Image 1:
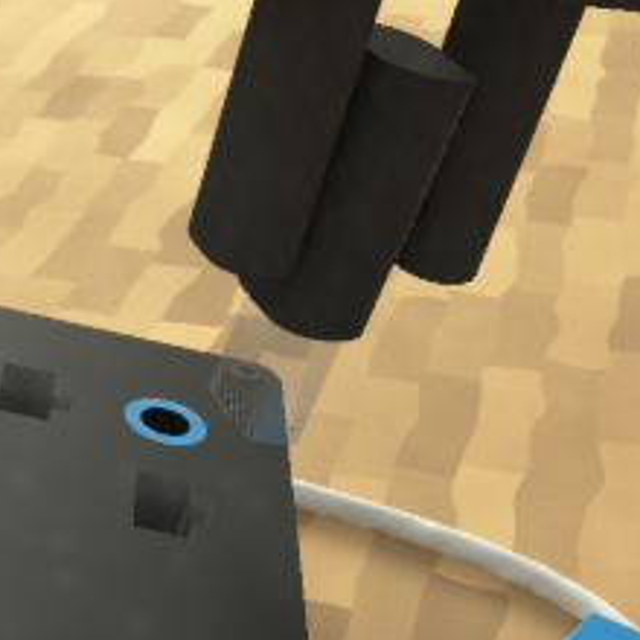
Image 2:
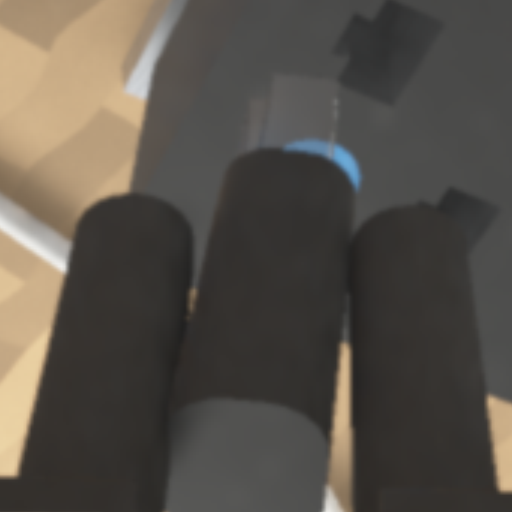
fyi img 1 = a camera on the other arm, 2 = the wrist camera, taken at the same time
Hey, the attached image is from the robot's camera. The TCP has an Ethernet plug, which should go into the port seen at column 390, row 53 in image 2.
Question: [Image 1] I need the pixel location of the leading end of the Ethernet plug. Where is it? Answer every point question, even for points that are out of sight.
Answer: (250, 417)
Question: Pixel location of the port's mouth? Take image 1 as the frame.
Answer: (164, 503)
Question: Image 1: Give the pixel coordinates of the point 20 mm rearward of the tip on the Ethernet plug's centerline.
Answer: (313, 268)
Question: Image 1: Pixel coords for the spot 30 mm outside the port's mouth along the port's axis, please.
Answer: (233, 282)
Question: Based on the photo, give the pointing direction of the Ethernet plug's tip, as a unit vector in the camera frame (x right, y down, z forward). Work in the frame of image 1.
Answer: [-0.27, 0.81, 0.52]
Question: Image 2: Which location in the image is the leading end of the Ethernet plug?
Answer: (303, 122)
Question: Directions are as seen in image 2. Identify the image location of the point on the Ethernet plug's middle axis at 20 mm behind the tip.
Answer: (281, 250)
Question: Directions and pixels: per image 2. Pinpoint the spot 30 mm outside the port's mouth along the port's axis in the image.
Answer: (403, 231)
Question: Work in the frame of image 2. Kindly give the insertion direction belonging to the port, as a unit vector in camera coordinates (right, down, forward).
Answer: [-0.03, -0.54, 0.84]
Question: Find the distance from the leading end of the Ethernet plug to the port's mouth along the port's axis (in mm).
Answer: 11.0
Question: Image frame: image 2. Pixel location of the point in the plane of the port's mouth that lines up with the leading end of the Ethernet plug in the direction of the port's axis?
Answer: (304, 63)
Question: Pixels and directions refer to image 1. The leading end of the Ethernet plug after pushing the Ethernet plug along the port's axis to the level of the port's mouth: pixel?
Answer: (225, 492)
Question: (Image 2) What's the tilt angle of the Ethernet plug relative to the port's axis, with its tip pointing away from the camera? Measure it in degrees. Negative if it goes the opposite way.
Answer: 0
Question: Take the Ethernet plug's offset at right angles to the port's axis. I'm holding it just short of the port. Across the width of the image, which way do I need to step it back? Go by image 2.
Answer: To the right.
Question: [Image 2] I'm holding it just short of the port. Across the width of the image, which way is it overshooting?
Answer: To the left.
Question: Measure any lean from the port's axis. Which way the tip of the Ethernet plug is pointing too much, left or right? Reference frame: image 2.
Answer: It points too much to the right.
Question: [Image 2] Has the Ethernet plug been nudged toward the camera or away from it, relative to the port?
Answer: Away from it
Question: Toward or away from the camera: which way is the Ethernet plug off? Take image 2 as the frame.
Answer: Away from the camera
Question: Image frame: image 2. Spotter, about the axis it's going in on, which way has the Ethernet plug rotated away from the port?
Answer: Counterclockwise
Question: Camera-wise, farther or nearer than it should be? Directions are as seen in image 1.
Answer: Farther
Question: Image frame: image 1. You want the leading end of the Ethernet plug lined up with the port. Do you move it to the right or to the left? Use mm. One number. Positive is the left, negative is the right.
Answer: 6.6
